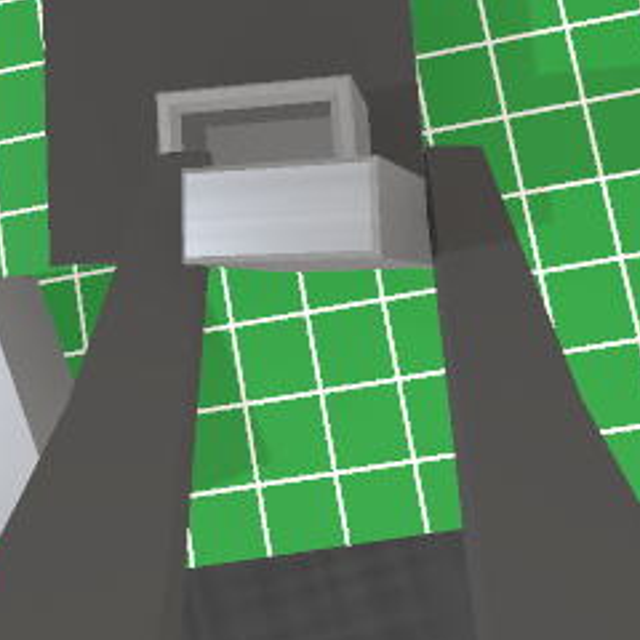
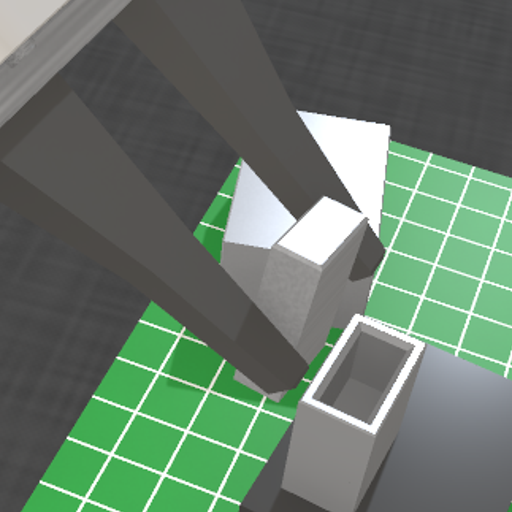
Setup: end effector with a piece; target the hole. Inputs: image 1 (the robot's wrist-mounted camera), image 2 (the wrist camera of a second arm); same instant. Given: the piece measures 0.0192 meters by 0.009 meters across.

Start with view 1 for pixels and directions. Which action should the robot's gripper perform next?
Tilt the piece's back end 11° to the right and 2° toward the bottom of the picture, pivoting on its tip. Turn it 2° anticlockwise, as seen from its back end. Move the piece 14.6 mm to the left and 11.5 mm toward the top of the picture. Then slide it straight in.
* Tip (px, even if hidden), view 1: (364, 230)
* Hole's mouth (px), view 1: (255, 143)
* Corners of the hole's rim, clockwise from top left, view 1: (178, 112), (328, 98), (334, 174), (182, 186)
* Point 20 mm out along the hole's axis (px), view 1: (223, 124)
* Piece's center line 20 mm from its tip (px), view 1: (310, 218)
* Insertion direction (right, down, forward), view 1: [0.17, 0.16, 0.97]
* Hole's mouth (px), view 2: (364, 371)
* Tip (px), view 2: (279, 364)
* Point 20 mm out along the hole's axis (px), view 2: (383, 301)
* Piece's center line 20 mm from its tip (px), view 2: (307, 279)
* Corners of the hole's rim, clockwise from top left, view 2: (362, 326), (408, 346), (367, 418), (319, 396)
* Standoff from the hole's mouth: 8.7 mm
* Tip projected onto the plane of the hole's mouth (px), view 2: (274, 393)
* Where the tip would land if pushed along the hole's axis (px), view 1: (369, 232)
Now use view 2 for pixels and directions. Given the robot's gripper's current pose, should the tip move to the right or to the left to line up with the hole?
Right
